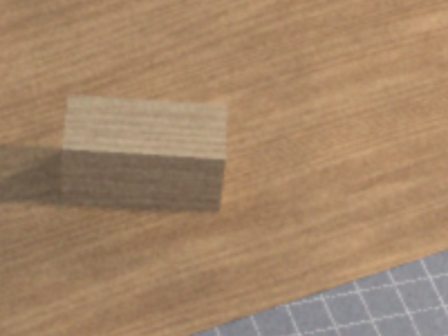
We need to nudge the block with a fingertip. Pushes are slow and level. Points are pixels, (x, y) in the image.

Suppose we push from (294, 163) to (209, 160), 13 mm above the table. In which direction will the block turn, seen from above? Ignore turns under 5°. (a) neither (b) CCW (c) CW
a
